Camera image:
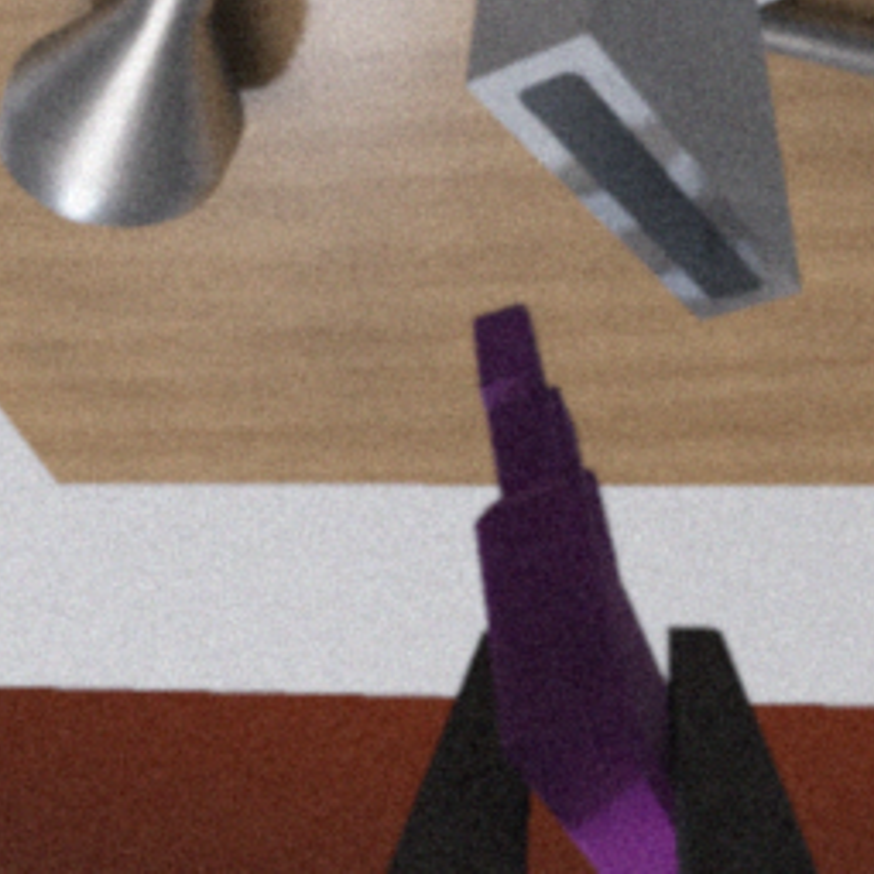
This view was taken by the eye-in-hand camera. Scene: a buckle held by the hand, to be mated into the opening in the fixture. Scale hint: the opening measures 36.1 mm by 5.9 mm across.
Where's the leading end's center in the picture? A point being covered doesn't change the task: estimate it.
(541, 409)
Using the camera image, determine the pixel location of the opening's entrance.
(653, 200)
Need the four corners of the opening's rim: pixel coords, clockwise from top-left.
(511, 93), (575, 66), (767, 286), (713, 302)
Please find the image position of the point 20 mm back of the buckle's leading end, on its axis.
(588, 638)
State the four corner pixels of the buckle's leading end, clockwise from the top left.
(469, 318), (524, 300), (599, 483), (555, 497)
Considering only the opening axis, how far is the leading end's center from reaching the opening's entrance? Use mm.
11.4 mm
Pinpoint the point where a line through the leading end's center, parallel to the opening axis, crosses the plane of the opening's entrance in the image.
(546, 299)
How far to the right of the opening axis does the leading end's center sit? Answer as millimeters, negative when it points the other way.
-9.9
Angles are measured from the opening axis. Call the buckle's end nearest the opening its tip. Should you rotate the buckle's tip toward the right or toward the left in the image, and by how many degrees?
Toward the right, 13°
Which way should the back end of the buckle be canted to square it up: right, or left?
It should be canted left.
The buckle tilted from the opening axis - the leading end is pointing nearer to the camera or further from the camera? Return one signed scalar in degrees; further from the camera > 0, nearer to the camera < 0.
7
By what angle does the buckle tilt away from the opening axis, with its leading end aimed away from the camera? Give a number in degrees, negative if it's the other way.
7
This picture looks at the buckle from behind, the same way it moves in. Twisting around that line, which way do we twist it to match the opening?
Counterclockwise.
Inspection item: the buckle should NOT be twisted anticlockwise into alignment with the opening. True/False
False
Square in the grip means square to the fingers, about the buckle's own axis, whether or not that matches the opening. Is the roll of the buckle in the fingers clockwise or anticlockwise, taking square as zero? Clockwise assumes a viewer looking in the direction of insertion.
Anticlockwise
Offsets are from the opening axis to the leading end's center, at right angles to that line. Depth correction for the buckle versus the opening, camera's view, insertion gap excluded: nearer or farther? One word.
nearer
